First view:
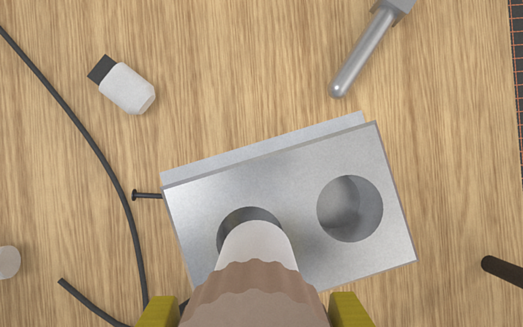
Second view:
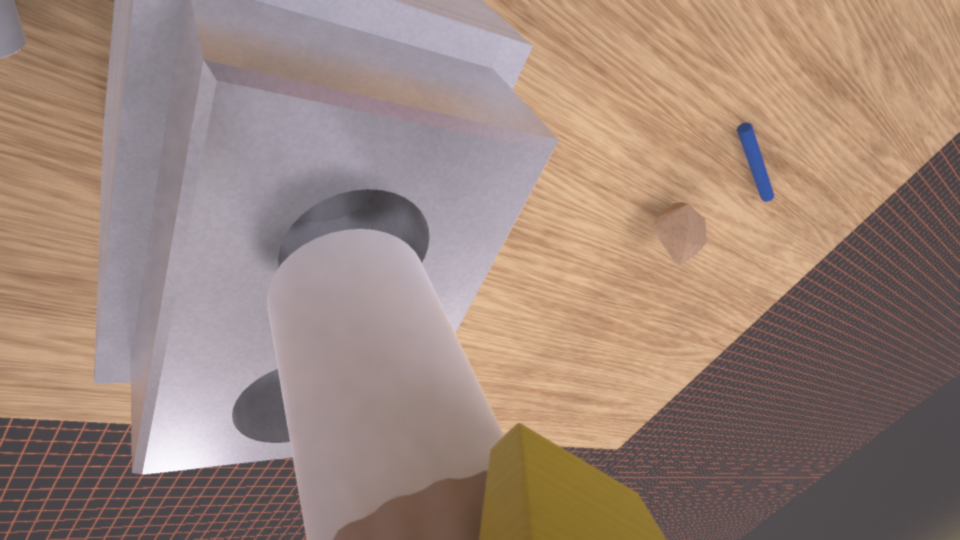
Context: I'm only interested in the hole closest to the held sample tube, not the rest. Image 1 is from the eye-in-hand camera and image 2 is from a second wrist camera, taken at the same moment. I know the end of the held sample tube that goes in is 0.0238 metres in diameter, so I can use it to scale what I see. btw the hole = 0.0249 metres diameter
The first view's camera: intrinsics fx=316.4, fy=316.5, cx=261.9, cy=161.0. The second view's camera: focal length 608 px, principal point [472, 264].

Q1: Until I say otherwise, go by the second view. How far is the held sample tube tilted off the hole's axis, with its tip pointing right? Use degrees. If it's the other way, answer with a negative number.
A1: 1
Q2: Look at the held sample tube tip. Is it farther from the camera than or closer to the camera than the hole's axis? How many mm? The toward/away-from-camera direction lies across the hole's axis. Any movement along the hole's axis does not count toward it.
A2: closer, 0.6 mm
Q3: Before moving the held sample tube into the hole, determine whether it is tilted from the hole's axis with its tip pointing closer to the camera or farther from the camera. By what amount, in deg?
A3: farther, 4°
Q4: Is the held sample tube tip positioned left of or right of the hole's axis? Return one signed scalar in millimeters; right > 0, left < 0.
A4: -3.4
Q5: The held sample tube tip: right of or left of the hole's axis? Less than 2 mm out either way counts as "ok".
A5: left
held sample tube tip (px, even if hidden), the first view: [256, 253]
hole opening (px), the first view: [250, 240]
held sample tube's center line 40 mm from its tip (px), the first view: [255, 320]
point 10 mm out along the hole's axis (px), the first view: [250, 248]
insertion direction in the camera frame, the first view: [-0.03, 0.00, 1.00]
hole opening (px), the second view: [357, 253]
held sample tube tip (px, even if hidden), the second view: [347, 289]
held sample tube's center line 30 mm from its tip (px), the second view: [400, 451]
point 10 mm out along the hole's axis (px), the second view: [374, 294]
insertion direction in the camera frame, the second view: [-0.38, -0.65, 0.66]
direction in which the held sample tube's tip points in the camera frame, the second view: [-0.35, -0.61, 0.71]
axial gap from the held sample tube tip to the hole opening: 7.5 mm
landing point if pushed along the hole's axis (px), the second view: [336, 257]
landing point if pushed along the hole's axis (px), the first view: [256, 247]
